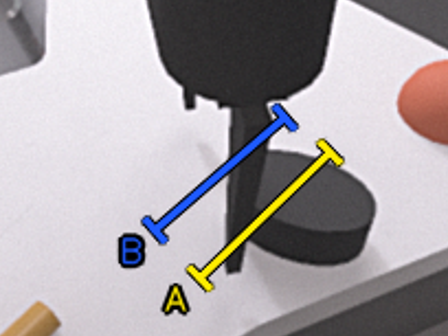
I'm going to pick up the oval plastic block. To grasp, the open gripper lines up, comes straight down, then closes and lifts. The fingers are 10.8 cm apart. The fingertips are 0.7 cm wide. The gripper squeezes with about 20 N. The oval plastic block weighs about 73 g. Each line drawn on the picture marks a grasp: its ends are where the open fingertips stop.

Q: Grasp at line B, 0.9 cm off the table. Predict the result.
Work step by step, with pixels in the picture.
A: Open fingertips: (154, 230) and (284, 117)
Way in: clear.
Between the pads: nothing. They close 0.8 cm to the side of it.
Answer: The fingers miss it, and close on air.
